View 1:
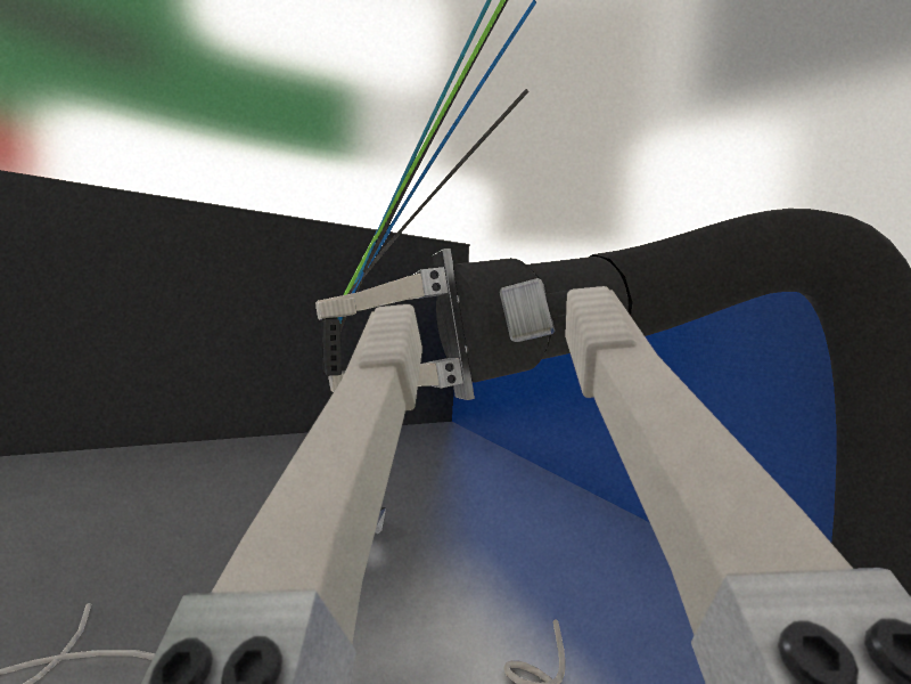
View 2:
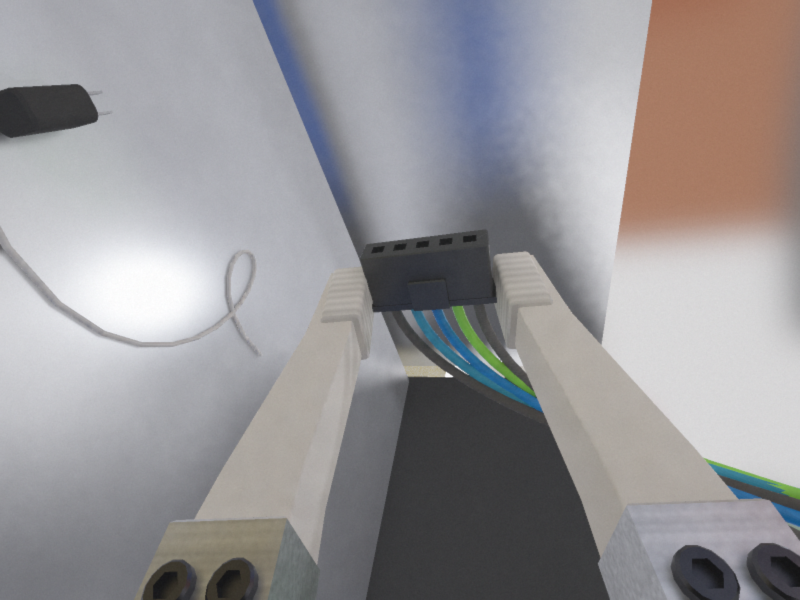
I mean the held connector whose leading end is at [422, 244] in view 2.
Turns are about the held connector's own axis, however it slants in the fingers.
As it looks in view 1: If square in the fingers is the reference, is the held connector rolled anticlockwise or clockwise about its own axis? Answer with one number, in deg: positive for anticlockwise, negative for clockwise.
-8
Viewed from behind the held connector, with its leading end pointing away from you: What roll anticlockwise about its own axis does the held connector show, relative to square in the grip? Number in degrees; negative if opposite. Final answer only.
8
